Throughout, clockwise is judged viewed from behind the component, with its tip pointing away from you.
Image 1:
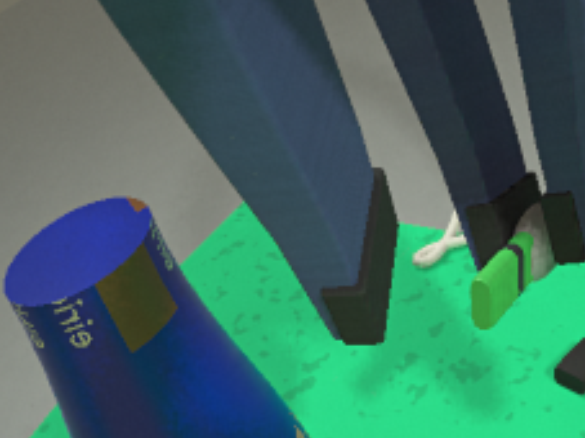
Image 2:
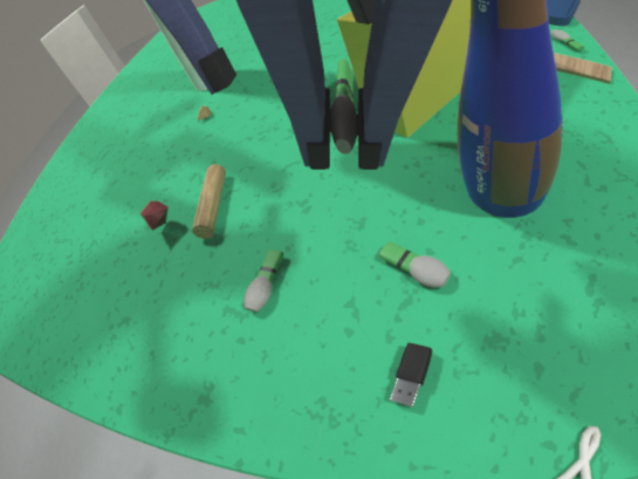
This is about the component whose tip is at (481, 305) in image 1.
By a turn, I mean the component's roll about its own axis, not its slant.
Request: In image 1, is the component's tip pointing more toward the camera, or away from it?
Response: toward

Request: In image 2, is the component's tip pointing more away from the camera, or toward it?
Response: away

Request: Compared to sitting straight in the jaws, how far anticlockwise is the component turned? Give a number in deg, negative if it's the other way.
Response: 15
